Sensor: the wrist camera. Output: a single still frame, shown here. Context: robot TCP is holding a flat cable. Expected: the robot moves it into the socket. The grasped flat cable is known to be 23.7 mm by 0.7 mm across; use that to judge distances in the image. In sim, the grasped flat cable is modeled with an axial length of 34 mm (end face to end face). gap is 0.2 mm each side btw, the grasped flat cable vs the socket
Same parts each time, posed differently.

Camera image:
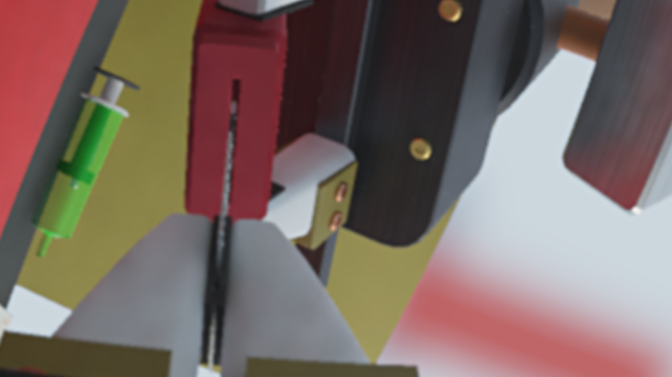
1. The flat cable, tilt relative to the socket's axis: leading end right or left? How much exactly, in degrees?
0°
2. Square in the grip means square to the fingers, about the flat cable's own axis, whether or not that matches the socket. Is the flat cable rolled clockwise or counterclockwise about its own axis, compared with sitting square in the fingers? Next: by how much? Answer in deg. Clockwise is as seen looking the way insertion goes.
0°
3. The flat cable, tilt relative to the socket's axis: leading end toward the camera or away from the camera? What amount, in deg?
0°
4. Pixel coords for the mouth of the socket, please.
(230, 143)
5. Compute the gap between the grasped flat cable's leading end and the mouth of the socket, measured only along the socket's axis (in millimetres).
8.0 mm

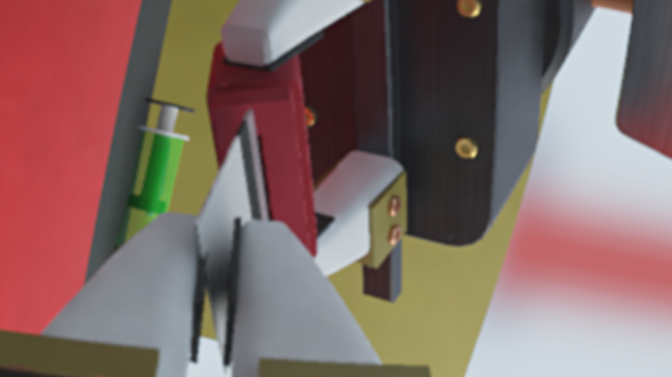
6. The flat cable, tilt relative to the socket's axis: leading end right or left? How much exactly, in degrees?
right, 9°
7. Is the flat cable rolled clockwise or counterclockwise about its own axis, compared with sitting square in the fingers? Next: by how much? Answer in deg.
counterclockwise, 13°
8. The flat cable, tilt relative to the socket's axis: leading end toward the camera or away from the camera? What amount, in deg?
away, 5°
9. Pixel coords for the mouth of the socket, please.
(265, 196)
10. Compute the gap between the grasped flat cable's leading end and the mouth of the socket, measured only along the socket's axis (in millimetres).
3.3 mm
